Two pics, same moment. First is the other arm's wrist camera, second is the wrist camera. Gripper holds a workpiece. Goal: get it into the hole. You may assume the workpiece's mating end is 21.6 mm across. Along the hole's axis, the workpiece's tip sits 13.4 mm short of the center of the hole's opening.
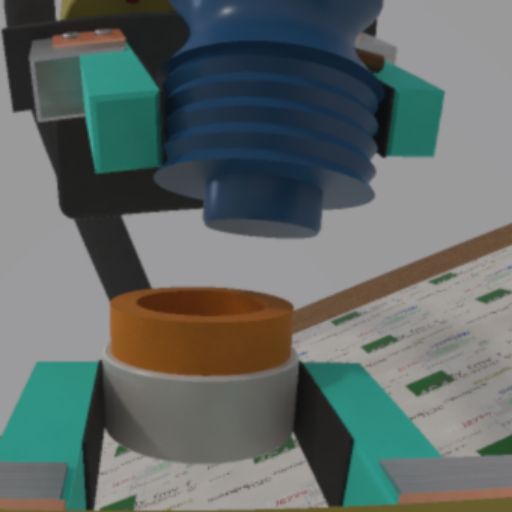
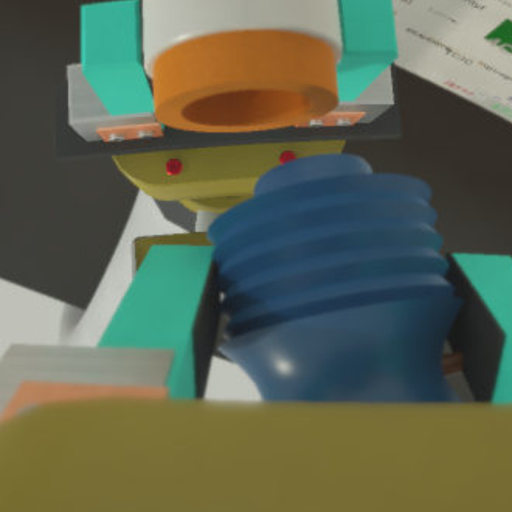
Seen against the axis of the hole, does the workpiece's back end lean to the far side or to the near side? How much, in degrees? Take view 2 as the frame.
Near side, 11°
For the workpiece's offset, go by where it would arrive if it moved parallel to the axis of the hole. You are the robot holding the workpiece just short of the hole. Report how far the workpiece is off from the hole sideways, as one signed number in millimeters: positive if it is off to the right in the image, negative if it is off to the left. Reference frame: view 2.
+10.7 mm
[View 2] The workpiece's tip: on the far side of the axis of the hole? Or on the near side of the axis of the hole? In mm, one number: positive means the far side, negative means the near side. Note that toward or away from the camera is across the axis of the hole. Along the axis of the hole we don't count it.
0.5
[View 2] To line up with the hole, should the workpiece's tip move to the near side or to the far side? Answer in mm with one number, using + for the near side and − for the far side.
0.5
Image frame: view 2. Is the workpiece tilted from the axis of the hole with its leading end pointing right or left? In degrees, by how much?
Left, 6°
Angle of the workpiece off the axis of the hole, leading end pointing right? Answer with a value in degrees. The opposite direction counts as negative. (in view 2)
-6
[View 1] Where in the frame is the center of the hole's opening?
[201, 301]
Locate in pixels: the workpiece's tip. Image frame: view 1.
[261, 229]
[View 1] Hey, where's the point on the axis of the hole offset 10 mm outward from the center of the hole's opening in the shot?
[202, 247]
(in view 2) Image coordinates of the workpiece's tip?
[311, 177]
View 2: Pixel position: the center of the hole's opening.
[246, 109]
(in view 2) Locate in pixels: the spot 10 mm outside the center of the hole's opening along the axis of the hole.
[250, 162]
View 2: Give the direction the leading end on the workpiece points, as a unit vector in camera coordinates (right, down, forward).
[-0.18, -0.97, 0.14]
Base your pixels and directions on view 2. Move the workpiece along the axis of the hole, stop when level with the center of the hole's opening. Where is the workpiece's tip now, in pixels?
[305, 105]
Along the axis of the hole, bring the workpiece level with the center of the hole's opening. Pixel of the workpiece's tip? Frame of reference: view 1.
[258, 301]
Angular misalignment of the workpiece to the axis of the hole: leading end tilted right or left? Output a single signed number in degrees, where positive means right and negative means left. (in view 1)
-3
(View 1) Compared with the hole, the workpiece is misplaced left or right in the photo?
Right
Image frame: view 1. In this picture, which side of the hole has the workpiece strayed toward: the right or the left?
It has strayed toward the right.
